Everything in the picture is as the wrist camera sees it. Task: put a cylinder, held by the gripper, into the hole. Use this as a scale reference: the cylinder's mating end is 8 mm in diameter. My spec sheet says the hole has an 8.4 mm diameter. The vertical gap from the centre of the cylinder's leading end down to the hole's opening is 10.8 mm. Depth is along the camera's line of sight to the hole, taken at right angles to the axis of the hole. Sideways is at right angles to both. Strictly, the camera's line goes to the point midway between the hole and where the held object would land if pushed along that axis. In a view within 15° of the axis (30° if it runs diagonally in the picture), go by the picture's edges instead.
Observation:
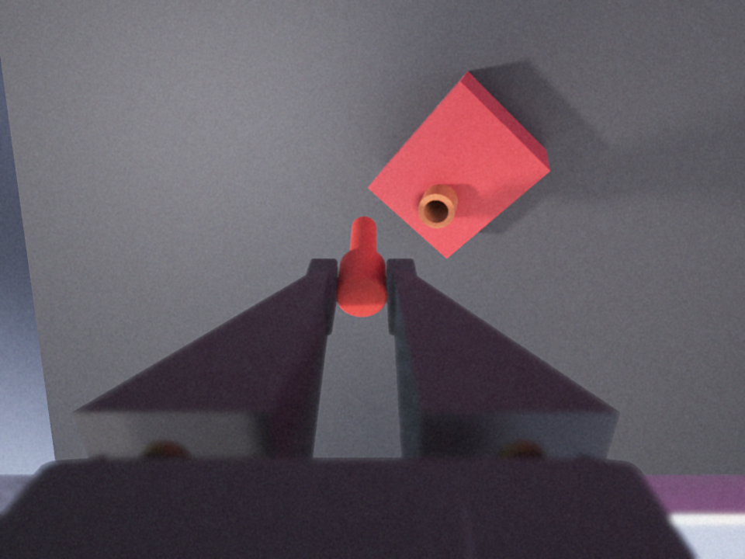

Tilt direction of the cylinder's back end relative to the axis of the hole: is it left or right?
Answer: Right
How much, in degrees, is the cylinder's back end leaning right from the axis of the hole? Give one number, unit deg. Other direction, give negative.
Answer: 15
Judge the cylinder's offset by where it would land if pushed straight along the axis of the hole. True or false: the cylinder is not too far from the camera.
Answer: False
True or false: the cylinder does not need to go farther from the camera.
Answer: True
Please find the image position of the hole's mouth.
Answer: (436, 211)
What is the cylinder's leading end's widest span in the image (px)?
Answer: 24 px
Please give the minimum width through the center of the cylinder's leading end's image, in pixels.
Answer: 22 px
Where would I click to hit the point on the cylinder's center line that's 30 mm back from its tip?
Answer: (362, 277)
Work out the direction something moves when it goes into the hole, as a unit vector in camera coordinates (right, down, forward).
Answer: [0.27, -0.52, 0.81]
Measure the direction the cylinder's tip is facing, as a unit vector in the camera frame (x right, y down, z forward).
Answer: [0.00, -0.55, 0.83]
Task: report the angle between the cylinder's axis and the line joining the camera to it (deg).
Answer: 27°
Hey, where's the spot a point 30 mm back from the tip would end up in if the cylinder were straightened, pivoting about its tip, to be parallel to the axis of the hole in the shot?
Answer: (333, 273)
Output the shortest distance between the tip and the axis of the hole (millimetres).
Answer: 22.3 mm
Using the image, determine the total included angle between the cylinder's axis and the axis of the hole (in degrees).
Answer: 16°
